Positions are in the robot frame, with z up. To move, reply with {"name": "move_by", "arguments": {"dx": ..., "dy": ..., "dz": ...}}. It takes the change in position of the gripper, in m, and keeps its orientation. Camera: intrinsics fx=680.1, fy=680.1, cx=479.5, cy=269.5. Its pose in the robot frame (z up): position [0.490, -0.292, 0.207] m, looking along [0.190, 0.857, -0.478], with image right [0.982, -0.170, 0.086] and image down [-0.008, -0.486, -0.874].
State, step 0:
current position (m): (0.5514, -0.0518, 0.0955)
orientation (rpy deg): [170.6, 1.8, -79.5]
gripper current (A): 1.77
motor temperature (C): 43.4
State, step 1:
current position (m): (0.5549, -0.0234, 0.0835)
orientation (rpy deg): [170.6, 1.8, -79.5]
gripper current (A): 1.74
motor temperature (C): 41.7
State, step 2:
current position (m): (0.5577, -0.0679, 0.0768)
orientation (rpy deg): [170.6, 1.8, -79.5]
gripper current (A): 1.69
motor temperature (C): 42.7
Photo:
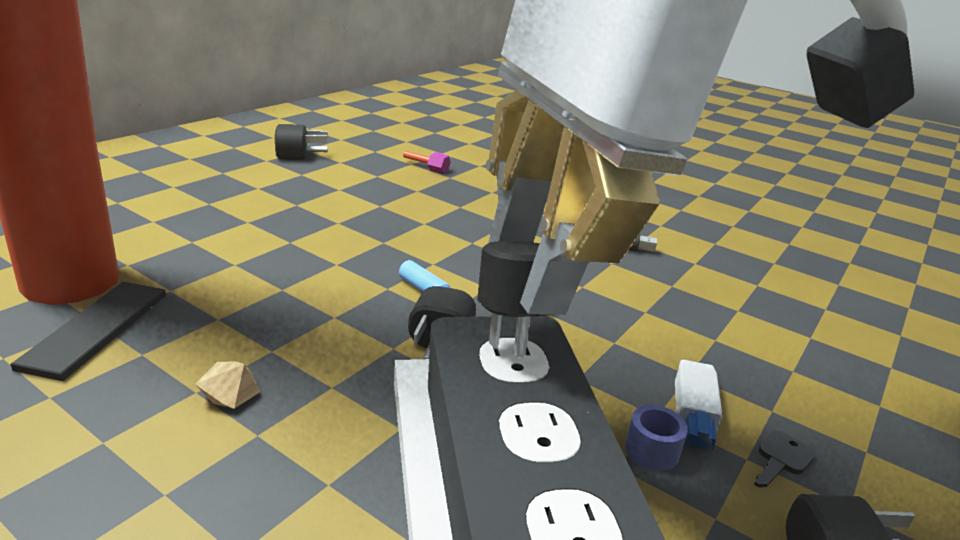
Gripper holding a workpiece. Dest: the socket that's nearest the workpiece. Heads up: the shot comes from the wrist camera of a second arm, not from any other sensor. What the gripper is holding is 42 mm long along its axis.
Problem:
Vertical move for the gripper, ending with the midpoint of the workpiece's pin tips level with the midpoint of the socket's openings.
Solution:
{"name": "move_by", "arguments": {"dx": 0.0000, "dy": 0.0000, "dz": -0.0038}}

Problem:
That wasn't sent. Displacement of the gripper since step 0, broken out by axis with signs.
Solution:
(0.0063, -0.0161, -0.0187)

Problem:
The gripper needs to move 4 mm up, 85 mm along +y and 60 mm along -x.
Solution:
{"name": "move_by", "arguments": {"dx": -0.0600, "dy": 0.0850, "dz": 0.0040}}

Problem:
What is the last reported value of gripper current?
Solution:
1.69 A
